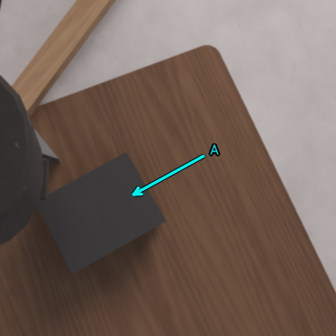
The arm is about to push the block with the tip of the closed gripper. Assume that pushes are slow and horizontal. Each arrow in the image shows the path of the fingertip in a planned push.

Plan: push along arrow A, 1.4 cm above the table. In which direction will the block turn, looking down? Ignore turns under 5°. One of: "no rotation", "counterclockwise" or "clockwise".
no rotation
